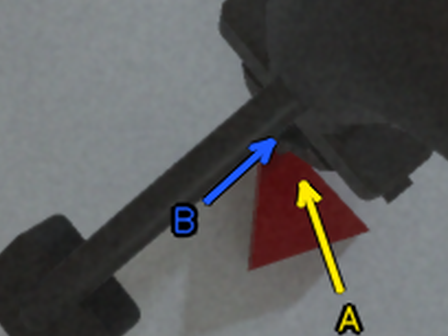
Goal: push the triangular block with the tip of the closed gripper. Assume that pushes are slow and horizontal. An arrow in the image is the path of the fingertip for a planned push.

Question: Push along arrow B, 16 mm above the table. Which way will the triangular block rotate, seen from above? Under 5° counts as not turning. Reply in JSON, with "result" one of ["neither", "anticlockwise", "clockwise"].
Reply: {"result": "clockwise"}
